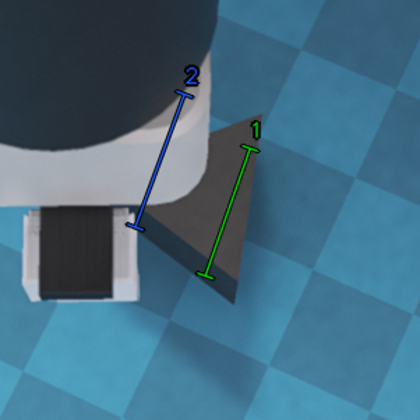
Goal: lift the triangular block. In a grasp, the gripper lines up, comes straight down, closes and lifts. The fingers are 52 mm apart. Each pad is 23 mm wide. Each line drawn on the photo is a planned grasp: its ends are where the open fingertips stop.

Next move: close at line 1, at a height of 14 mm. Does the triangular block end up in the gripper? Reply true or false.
false
